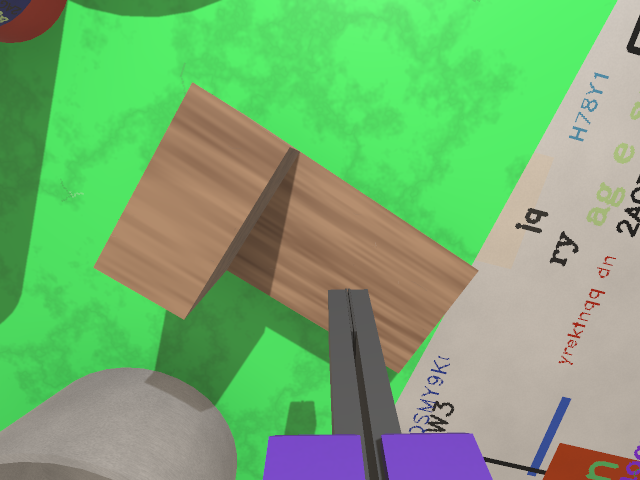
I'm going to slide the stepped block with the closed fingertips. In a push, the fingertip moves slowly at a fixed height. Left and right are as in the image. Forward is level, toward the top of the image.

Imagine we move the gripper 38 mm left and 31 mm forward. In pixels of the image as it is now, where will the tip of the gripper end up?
[217, 211]

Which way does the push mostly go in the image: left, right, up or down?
left

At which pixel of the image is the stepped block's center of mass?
[286, 231]

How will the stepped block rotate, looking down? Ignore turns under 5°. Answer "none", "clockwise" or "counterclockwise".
none
